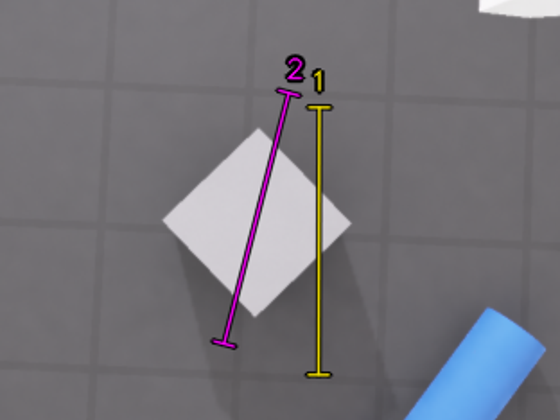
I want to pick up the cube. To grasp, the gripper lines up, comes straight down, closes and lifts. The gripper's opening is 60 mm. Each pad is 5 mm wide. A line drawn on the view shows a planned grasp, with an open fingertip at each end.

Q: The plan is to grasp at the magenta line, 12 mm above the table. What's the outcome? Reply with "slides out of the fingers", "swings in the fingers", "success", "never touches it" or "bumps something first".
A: success
